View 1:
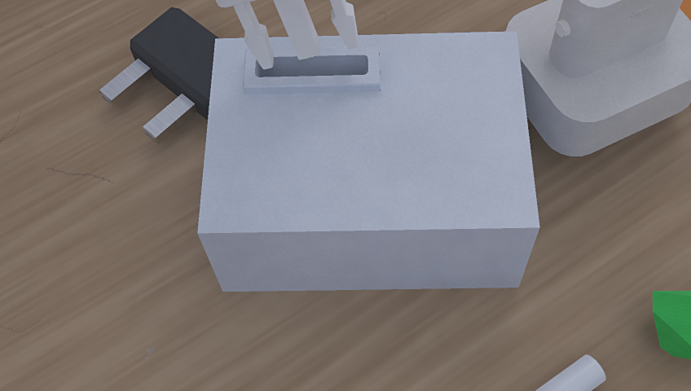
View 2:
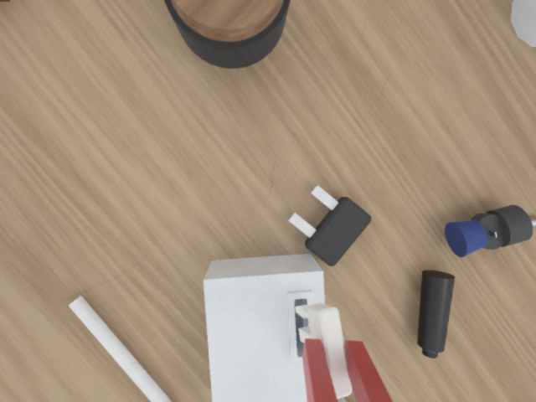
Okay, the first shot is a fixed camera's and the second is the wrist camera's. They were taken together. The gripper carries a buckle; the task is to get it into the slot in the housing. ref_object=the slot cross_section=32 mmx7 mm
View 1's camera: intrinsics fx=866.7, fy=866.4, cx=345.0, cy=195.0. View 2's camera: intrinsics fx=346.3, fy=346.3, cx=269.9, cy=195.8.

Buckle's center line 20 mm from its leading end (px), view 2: x=318, y=341
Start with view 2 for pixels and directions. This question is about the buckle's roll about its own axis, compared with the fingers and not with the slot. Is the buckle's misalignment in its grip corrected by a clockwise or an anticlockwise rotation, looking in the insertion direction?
Clockwise
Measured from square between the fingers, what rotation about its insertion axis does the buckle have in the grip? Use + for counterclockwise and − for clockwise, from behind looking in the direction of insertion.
12°
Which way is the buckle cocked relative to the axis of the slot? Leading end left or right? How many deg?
14° left
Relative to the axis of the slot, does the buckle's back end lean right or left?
Right
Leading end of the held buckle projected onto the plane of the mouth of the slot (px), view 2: x=302, y=328
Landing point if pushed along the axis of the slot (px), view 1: x=311, y=65
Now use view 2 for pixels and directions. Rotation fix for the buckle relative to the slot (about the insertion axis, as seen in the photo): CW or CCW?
CW
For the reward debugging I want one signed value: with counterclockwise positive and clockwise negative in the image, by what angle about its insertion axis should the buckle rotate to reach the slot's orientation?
-3°
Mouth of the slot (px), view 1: x=311, y=65
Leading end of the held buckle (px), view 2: x=304, y=333
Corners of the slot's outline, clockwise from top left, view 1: x=255, y=57, x=368, y=54, x=368, y=74, x=254, y=77
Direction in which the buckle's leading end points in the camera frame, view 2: [-0.23, 0.18, 0.96]
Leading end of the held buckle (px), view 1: x=310, y=52
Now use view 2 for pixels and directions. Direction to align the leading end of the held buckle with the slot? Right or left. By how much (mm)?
0.3 mm left
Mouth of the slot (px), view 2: x=302, y=328
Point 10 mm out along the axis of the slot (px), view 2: x=305, y=337
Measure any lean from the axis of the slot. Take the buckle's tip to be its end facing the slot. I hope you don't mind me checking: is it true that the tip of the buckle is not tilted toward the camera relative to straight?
Yes
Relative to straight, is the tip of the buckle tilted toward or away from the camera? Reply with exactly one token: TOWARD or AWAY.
AWAY
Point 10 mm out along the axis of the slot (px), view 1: x=308, y=43
